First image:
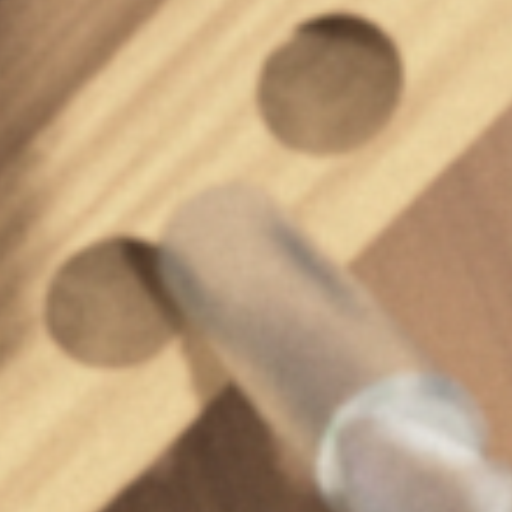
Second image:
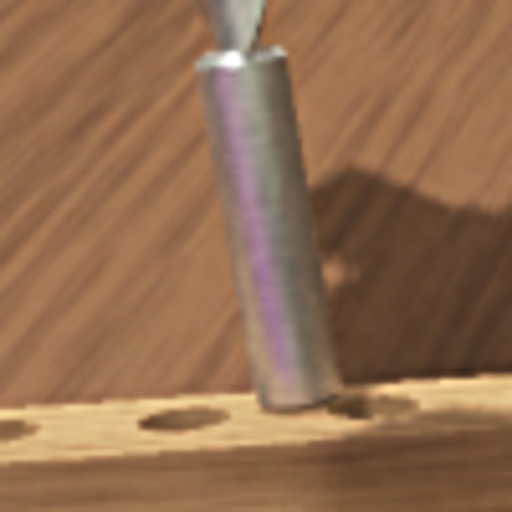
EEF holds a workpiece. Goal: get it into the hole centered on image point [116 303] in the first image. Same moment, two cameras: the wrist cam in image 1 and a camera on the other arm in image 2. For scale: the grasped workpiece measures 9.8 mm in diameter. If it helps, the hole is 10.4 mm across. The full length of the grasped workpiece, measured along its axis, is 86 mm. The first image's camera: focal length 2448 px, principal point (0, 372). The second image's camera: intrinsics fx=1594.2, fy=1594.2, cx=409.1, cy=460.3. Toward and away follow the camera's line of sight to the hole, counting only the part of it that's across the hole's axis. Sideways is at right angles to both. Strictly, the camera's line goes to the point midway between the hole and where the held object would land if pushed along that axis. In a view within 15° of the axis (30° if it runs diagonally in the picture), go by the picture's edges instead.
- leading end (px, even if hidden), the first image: (225, 246)
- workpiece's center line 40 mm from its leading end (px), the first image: (420, 474)
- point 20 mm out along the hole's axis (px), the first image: (179, 438)
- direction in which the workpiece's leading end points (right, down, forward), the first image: [-0.18, -0.35, 0.92]
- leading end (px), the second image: (300, 401)
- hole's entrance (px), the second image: (373, 406)
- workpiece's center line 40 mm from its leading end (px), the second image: (236, 36)
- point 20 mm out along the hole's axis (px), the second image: (360, 225)
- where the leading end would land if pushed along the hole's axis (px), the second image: (300, 406)
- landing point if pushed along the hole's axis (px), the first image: (223, 243)
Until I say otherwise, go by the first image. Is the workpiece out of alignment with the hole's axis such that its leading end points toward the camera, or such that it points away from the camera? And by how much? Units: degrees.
away, 4.2°
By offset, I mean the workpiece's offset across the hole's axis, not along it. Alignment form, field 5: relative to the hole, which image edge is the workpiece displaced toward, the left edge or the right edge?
Right edge
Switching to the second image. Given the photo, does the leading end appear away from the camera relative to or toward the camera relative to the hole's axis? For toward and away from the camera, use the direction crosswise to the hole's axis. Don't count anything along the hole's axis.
away
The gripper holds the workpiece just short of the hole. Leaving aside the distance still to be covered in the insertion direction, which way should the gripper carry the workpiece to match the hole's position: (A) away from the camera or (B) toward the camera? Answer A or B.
B
